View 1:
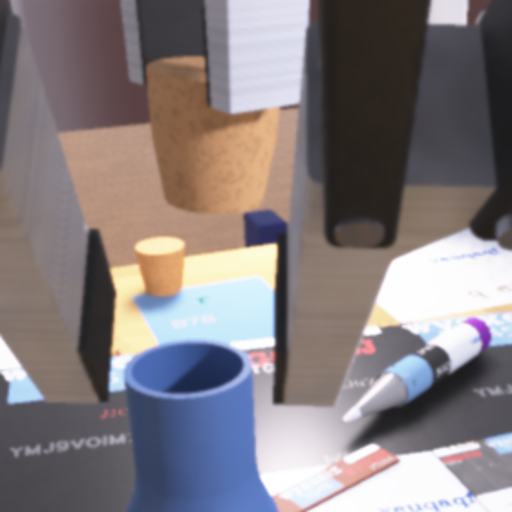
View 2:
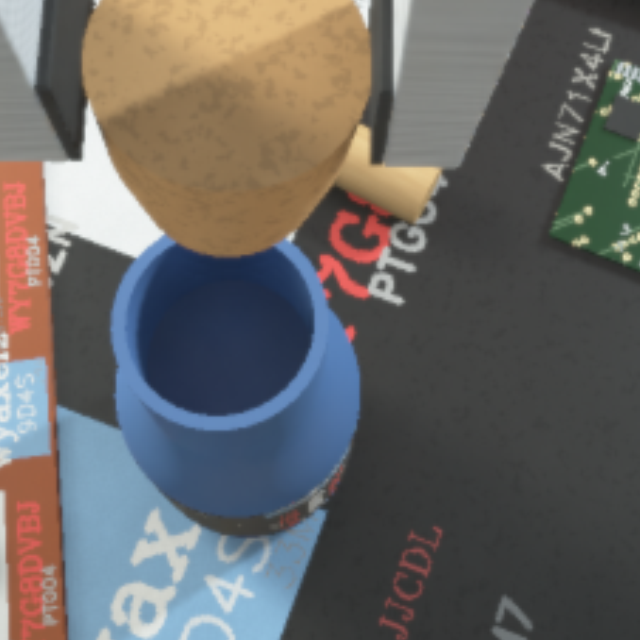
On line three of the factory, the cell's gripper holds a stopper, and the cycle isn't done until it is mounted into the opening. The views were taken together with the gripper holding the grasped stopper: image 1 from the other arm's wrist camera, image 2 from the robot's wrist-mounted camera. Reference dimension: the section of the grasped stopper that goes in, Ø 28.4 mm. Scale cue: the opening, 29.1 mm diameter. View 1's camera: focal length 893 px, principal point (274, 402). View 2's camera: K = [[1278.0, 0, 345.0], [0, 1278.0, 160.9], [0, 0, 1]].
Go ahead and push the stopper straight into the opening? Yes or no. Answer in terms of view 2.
No. Swing the stopper's back end 4 degrees left and 2 degrees toward the camera, pivoting on its leading end. Shift the stopper 5.5 mm left and 7.7 mm toward the camera. Then push it straight in.
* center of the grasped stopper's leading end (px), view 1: (213, 198)
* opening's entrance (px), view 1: (187, 366)
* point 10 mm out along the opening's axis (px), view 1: (184, 331)
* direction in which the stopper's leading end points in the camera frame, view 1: [-0.04, 0.86, 0.51]
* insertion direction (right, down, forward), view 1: [0.03, 0.87, 0.49]
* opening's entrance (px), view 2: (220, 321)
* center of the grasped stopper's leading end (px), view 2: (228, 168)
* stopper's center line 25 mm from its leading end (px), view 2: (229, 75)
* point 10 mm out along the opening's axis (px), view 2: (215, 304)
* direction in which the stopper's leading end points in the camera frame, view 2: [-0.08, 0.40, 0.91]
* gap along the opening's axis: 43.8 mm
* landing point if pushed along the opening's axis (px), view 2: (244, 266)
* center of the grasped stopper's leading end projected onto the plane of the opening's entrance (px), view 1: (224, 363)
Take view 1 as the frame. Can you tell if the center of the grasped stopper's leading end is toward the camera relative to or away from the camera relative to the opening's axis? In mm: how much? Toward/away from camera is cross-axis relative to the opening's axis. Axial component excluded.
away, 0.7 mm
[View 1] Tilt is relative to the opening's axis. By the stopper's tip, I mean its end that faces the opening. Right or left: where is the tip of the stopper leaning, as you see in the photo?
left
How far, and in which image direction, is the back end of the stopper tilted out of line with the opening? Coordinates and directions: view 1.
4° to the right
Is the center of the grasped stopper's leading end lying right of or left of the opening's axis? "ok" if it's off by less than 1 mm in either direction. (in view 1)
right
